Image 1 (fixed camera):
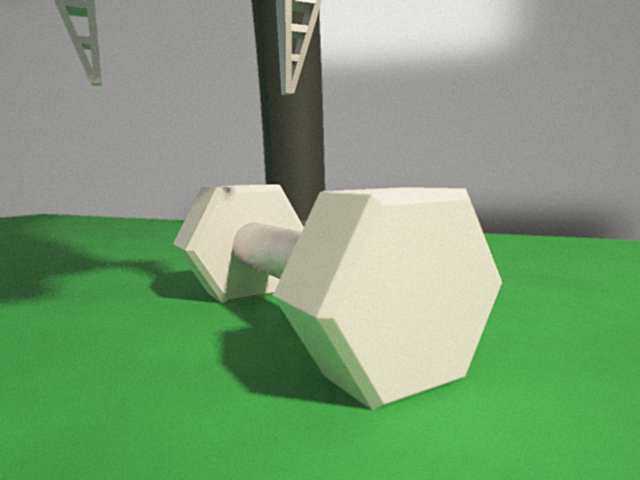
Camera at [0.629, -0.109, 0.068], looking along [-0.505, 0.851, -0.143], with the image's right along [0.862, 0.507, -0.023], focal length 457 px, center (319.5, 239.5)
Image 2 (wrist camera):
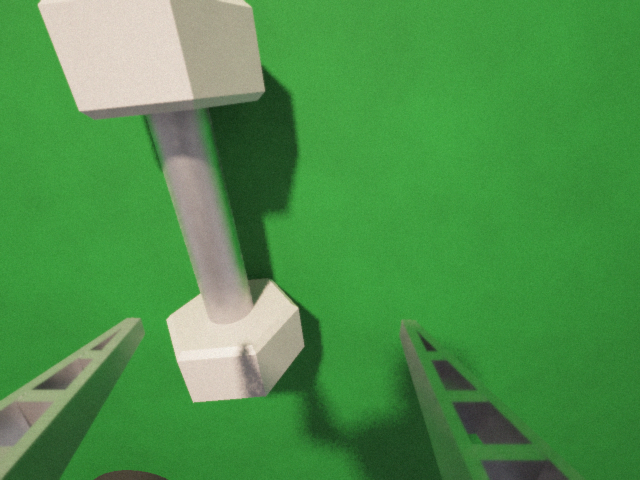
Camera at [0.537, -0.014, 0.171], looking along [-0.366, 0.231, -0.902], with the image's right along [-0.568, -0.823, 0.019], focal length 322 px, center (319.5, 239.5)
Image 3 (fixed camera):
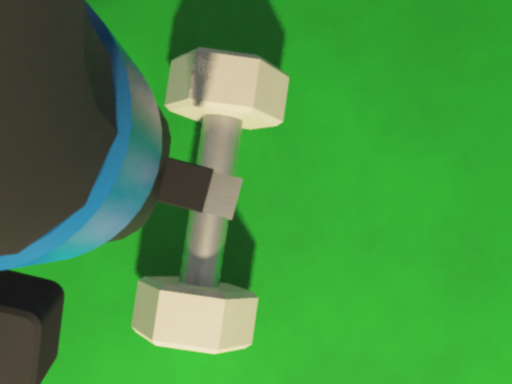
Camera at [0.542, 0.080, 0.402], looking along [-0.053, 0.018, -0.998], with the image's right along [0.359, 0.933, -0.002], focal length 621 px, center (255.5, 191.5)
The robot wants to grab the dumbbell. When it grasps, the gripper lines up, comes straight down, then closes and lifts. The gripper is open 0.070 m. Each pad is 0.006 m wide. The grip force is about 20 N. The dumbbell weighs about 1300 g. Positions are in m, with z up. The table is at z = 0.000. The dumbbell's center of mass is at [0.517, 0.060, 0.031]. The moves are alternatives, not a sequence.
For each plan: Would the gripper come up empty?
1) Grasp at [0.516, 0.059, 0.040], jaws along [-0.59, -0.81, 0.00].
Yes
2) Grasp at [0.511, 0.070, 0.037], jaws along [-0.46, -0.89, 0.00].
Yes
